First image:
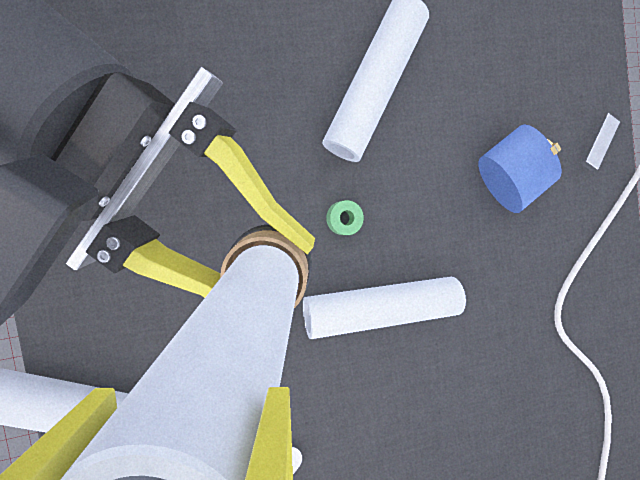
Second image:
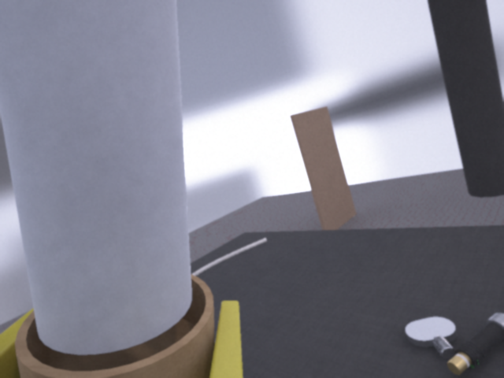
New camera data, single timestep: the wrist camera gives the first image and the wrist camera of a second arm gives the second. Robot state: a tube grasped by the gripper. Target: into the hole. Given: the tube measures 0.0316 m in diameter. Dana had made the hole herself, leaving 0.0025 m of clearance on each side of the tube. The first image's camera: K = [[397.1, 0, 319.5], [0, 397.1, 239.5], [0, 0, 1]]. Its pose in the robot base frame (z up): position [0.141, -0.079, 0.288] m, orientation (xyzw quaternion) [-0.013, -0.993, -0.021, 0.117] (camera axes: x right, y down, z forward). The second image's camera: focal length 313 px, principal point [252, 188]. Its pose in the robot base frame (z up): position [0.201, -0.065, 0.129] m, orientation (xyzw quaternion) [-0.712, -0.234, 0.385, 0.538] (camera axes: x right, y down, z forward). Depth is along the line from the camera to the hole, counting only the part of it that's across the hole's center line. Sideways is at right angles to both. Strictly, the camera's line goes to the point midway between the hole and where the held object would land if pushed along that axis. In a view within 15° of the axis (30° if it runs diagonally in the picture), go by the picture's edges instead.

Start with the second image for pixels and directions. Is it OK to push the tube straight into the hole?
Yes. It's lined up and straight, so slide it straight in.
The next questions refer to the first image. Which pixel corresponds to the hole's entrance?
[263, 279]
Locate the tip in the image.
[264, 278]
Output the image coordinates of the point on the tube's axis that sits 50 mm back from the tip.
[243, 325]
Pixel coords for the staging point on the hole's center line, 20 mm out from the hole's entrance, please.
[255, 294]
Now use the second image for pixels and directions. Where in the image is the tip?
[121, 304]
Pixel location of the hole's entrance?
[124, 307]
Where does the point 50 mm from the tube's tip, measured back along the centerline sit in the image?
[96, 71]
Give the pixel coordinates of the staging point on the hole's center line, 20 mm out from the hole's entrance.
[116, 224]
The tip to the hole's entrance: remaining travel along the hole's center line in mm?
0.8 mm
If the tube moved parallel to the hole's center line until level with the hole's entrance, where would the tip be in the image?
[121, 307]
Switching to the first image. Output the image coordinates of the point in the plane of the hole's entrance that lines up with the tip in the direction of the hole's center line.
[264, 278]
